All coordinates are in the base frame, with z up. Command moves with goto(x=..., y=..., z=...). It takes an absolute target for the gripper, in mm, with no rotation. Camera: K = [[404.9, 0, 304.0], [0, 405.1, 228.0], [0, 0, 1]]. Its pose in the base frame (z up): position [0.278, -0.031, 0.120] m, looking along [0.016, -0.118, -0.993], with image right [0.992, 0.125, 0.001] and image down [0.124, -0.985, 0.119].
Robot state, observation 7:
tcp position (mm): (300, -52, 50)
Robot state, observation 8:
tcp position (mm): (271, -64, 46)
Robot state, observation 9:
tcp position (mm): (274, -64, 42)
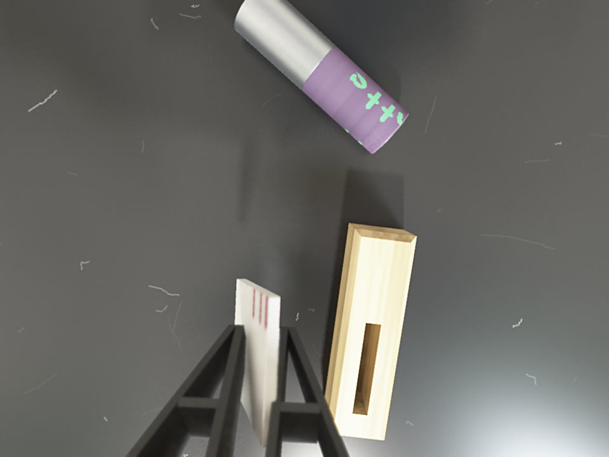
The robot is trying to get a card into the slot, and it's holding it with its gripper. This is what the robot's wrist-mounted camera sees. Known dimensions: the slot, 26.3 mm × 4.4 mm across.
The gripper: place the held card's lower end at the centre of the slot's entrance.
goto(x=308, y=-76, z=30)

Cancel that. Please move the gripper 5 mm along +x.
goto(x=279, y=-64, z=42)
